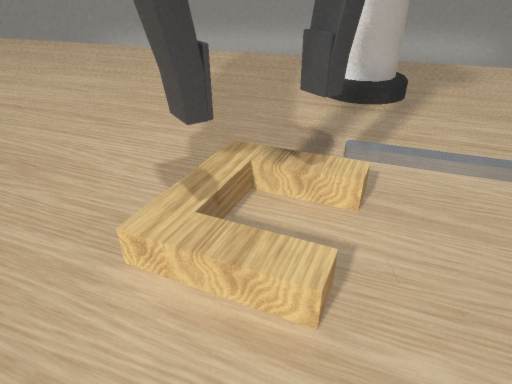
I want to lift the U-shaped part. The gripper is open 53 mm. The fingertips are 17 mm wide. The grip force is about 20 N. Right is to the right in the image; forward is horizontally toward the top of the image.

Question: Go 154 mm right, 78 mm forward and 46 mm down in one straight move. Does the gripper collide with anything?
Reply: No.
